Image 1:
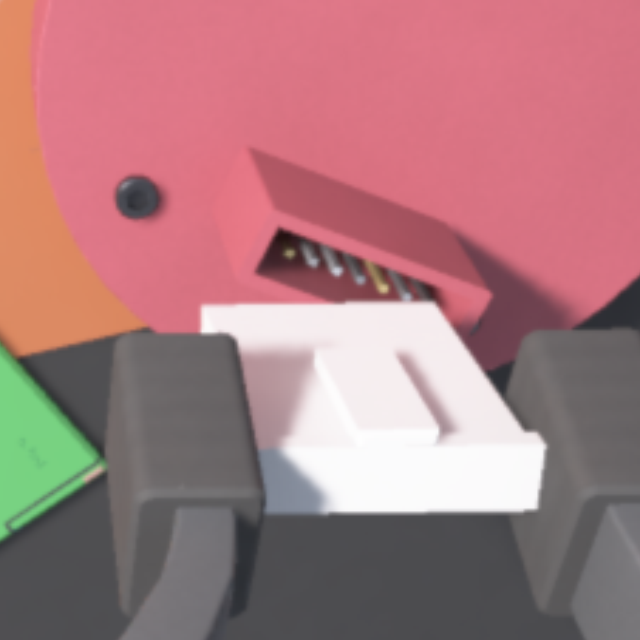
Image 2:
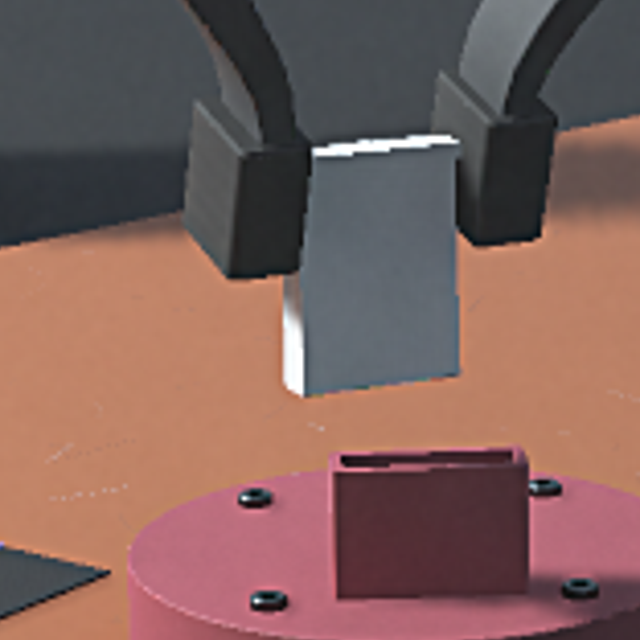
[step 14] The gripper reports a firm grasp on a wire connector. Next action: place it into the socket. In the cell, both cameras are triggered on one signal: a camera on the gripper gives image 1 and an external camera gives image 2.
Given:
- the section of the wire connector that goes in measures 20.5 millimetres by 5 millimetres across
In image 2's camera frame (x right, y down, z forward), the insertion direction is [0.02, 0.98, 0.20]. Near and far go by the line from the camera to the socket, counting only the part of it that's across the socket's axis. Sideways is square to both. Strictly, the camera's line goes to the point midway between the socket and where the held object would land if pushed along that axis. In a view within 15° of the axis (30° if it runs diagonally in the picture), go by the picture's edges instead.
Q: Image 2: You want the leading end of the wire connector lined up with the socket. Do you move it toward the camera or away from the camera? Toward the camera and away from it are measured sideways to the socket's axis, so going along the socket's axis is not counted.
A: Away
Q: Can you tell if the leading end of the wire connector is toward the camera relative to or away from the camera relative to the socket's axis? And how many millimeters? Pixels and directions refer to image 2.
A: Toward, 2.2 mm
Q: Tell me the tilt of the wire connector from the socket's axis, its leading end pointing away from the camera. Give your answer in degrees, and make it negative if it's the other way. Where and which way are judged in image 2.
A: -4
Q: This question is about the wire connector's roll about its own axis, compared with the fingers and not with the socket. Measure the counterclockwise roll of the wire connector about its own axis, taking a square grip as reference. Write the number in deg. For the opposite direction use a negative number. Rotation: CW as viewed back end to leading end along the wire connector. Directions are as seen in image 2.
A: 0
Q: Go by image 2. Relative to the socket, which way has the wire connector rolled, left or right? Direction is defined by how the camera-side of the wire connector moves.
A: Right
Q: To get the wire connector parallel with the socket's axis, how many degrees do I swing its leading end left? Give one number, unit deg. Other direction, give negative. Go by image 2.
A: 1
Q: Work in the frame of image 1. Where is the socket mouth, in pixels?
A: (364, 286)
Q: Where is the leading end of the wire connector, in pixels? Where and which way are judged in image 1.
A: (315, 328)
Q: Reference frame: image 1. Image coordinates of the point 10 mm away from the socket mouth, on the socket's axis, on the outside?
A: (388, 336)
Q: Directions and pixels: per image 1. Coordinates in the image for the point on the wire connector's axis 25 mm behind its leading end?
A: (384, 458)
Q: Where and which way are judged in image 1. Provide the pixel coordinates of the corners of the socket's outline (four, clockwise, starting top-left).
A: (278, 226), (474, 300), (447, 345), (253, 273)
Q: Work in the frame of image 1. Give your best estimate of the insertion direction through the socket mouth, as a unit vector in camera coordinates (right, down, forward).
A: [0.00, -0.45, 0.89]
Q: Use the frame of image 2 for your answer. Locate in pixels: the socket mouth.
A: (427, 458)
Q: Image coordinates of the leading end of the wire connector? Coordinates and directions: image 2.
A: (373, 383)
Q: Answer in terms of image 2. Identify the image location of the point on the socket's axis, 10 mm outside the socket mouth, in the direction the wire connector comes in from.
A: (426, 377)
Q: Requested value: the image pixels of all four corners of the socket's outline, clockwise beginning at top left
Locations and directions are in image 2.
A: (339, 455), (512, 449), (516, 462), (342, 468)
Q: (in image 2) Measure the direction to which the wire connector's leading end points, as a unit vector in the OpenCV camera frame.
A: [0.03, 0.99, 0.14]
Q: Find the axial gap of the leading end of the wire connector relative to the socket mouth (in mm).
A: 10.0 mm
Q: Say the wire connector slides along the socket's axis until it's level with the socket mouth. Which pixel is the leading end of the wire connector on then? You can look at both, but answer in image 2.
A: (375, 464)
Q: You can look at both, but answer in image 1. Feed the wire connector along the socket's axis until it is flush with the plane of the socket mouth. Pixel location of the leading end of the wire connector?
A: (295, 279)
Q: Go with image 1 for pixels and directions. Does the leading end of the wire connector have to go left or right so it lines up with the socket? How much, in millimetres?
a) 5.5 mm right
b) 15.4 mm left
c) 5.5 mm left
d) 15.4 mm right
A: a
